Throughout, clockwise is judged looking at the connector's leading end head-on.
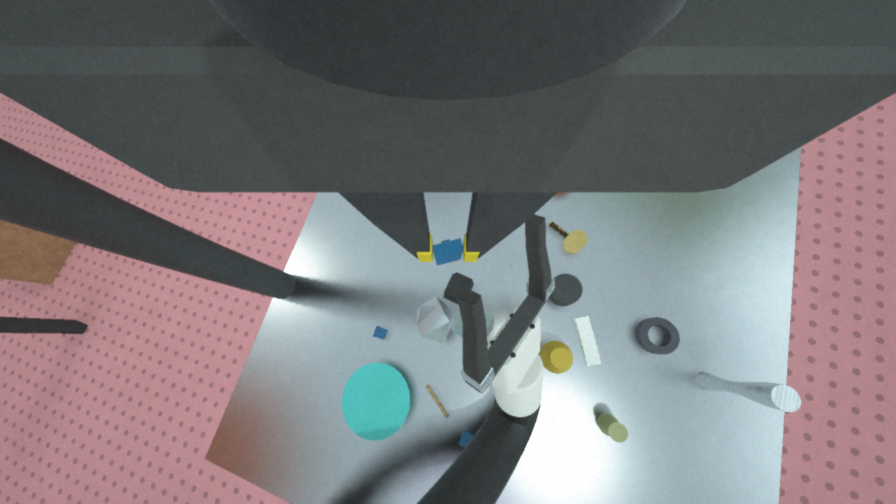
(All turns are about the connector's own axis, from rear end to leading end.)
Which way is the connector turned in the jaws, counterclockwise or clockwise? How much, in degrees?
15° clockwise
